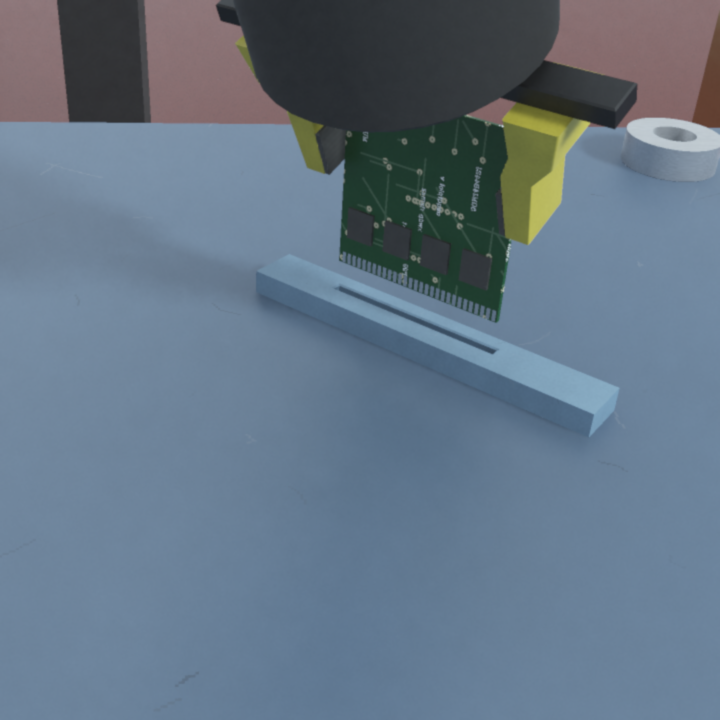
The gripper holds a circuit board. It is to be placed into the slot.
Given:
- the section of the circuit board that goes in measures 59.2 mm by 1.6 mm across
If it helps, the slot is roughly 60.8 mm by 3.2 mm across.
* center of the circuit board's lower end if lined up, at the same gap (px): (414, 289)
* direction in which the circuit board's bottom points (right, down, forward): [-0.06, 0.84, 0.54]
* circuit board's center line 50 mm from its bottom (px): (431, 136)
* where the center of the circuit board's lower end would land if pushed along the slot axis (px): (412, 317)
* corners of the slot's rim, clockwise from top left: (333, 287), (339, 284), (497, 349), (492, 353)
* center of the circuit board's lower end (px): (415, 290)
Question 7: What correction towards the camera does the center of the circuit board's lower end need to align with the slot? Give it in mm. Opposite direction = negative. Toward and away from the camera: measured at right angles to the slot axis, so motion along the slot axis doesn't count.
-0.1
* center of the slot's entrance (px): (412, 317)
